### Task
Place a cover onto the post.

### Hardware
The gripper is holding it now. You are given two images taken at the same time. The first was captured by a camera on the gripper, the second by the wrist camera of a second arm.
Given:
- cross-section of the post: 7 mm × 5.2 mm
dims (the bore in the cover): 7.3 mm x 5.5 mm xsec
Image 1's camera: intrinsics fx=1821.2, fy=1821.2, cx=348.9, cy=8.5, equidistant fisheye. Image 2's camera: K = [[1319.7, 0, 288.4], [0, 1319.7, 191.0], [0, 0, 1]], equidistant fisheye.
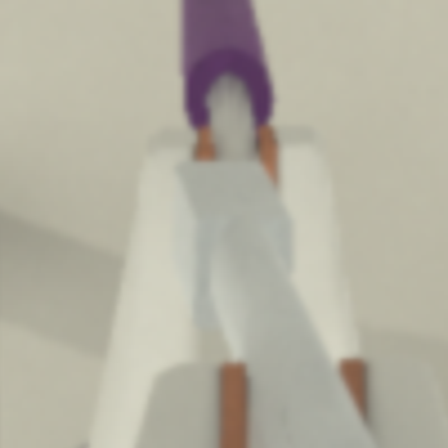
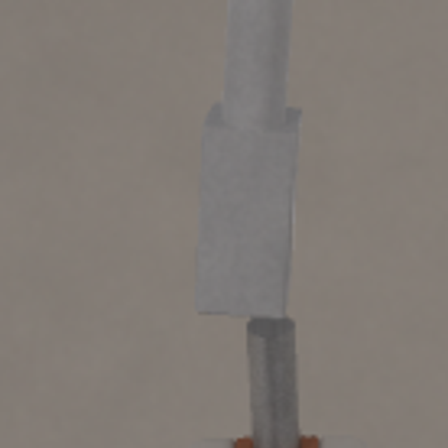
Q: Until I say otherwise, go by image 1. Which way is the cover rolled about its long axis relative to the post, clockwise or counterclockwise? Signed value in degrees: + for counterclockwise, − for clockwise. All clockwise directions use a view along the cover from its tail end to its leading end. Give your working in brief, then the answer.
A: Across its leading end, its midline runs from (173, 212) to (261, 211)
Matched to the post, that would run from (173, 215) to (261, 208)
So it's rolled about 4° clockwise
Final answer: -4
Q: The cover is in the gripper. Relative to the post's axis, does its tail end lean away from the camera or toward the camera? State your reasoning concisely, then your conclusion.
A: Leading end at (217, 212)
50 mm back along its center line: (297, 398)
If it were straight, that would be at (232, 389)
The difference has a component of 17.0 px away from the camera
At about 11.64 px/mm, that's 17.0 / 11.64 = 1.5 mm
Its tail end leans asin(1.5 / 50) = 2° that way, so its leading end points toward the camera
Final answer: away
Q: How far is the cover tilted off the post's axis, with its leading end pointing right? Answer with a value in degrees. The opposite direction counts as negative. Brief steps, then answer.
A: Leading end at (217, 212)
50 mm back along its center line: (297, 398)
If it were straight, that would be at (232, 389)
The difference has a component of 64.0 px right
At about 12.65 px/mm, that's 64.0 / 12.65 = 5.1 mm
Its tail end leans asin(5.1 / 50) = 6° that way, so its leading end points left
Final answer: -6
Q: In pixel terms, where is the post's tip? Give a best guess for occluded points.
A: (241, 196)
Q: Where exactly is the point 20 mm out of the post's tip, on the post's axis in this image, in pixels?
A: (248, 253)
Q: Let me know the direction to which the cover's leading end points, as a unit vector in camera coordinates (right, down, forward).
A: [-0.19, -0.19, 0.96]
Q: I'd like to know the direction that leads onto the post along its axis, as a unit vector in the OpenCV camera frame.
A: [-0.09, -0.17, 0.98]
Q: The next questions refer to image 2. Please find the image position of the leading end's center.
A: (243, 298)
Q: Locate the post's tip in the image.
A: (270, 325)
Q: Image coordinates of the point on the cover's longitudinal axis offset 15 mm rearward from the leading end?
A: (251, 161)
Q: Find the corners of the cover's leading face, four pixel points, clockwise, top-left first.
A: (205, 277), (290, 283), (285, 321), (193, 313)
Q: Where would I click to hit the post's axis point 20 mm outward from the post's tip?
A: (261, 143)
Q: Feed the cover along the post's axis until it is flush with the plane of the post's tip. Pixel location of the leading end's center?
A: (245, 328)
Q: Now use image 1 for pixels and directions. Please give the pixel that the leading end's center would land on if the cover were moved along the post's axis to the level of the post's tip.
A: (216, 203)
